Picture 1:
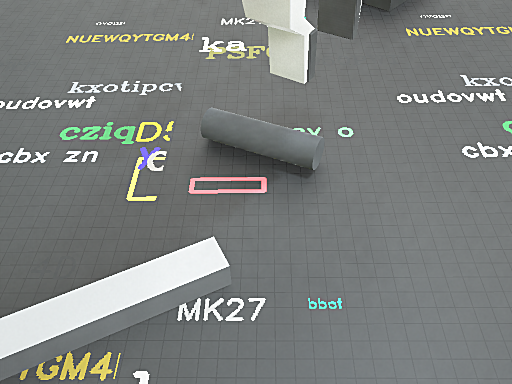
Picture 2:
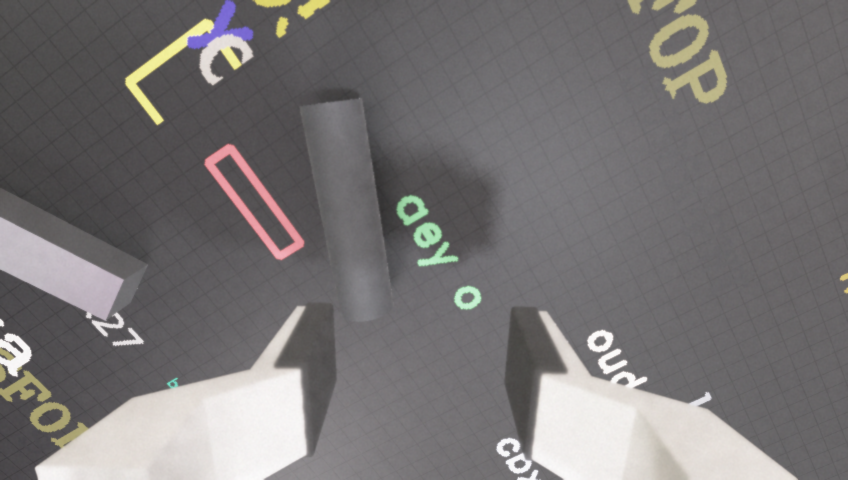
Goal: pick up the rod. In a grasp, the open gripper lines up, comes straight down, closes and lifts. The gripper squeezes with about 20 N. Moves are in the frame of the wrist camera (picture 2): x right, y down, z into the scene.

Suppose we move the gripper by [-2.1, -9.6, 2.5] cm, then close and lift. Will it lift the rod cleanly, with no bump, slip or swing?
No.

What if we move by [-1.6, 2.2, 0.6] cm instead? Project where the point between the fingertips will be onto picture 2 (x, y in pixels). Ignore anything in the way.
[368, 416]

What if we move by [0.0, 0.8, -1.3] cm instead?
[420, 388]

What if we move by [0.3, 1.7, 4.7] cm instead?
[430, 361]

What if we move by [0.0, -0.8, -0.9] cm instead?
[421, 322]

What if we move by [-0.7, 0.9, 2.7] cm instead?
[401, 353]

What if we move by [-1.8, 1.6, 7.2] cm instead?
[382, 342]

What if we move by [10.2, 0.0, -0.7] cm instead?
[807, 351]

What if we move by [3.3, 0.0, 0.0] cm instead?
[538, 345]
